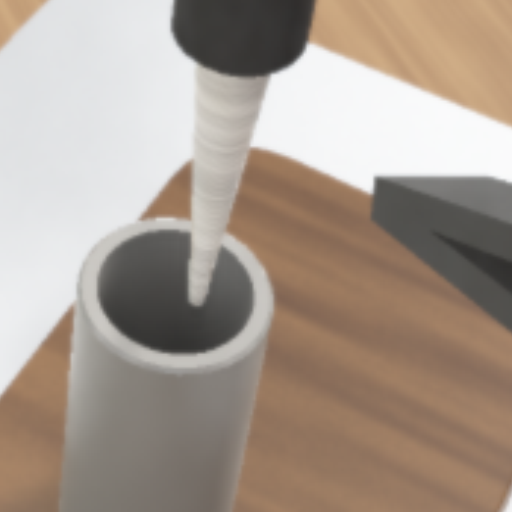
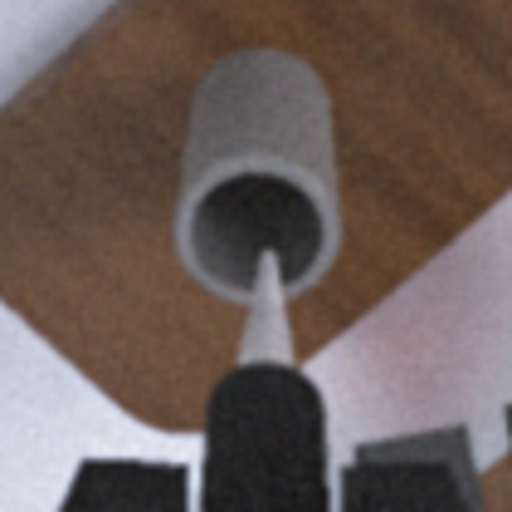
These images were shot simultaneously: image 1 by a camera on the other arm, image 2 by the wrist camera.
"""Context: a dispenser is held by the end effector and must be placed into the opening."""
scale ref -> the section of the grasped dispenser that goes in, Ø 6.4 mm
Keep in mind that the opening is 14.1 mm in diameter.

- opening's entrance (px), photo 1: (175, 289)
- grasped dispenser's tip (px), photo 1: (196, 299)
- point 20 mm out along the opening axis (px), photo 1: (197, 132)
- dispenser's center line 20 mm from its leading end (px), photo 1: (221, 141)
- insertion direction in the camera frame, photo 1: [-0.04, 0.76, 0.65]
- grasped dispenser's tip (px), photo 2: (268, 256)
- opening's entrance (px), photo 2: (257, 233)
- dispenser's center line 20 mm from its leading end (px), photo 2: (266, 346)
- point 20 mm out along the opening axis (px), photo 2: (254, 321)
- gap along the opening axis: 1.0 mm
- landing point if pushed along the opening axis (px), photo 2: (268, 252)
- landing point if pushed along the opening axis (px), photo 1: (195, 306)
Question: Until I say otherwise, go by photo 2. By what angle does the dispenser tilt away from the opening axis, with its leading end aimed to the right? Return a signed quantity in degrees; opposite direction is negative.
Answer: 0
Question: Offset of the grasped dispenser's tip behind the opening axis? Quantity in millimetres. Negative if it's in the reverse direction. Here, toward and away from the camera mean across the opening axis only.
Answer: +2.2
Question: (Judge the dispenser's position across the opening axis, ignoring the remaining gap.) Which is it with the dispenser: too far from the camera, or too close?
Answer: Too far from the camera, 2.2 mm.
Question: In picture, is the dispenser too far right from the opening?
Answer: Yes
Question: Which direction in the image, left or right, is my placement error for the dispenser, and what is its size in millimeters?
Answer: Right, 1.2 mm
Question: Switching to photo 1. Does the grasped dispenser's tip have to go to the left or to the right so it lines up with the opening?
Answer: left
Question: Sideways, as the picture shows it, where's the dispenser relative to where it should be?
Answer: Too far right
